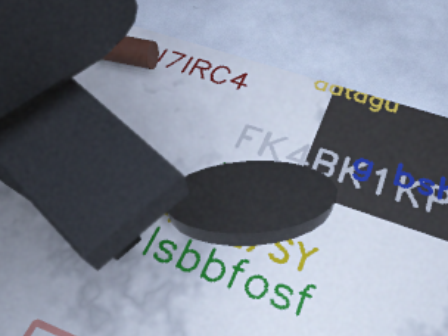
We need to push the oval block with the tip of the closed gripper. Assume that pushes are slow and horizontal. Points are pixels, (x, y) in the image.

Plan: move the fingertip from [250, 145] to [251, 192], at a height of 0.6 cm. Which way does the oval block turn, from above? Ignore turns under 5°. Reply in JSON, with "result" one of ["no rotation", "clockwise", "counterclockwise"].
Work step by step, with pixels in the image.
In the image, it goes mostly down.
The center of mass is at [251, 202].
The push's line passes through the center of mass.
Pushing down, through the center of mass, slides it with almost no turn.
Answer: {"result": "no rotation"}
